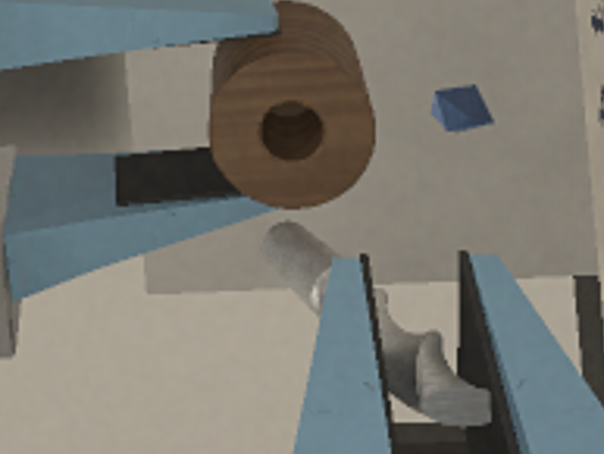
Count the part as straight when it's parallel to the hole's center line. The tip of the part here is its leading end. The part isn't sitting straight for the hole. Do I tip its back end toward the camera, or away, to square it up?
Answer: Away
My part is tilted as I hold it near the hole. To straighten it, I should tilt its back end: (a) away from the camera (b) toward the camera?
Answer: a
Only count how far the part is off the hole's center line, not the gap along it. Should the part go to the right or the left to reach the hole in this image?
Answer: The right
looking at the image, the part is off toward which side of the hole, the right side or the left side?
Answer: the left side
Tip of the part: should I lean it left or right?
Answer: Right.
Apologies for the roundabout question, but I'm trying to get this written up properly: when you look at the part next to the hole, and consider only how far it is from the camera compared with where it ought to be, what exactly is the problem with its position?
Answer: It's too far from the camera
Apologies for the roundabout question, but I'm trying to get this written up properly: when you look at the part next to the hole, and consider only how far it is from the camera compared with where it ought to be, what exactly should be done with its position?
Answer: Move it closer to the camera
